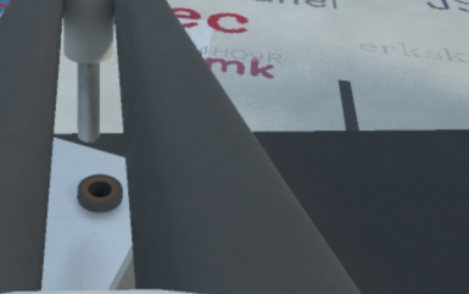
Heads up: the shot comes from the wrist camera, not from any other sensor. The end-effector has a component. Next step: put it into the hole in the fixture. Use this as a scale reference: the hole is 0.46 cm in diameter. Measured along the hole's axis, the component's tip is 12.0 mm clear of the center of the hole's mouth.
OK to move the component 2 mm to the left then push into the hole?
No. That move goes the wrong way. Shift the component 2 mm to the right. Then guide it straight in.

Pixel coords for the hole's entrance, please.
(100, 189)

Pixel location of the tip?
(88, 137)

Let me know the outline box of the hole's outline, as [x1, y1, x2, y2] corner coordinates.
[87, 181, 112, 197]

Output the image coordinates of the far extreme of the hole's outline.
(99, 181)

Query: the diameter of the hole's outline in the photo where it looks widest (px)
24 px

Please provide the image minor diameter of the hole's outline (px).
17 px

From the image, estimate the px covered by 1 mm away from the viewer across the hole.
3.6

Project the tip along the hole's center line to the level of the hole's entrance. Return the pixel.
(88, 190)

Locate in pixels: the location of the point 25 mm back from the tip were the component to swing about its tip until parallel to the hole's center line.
(88, 14)
